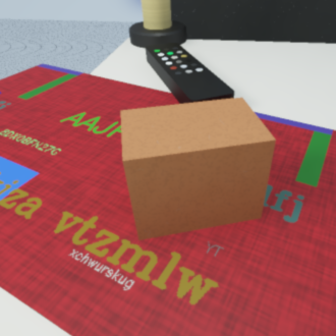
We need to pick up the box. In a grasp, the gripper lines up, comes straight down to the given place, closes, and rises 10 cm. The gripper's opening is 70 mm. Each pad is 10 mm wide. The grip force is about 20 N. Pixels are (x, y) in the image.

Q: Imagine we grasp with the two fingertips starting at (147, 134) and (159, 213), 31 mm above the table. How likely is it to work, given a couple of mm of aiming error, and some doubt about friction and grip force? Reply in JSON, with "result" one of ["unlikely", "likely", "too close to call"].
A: {"result": "likely"}
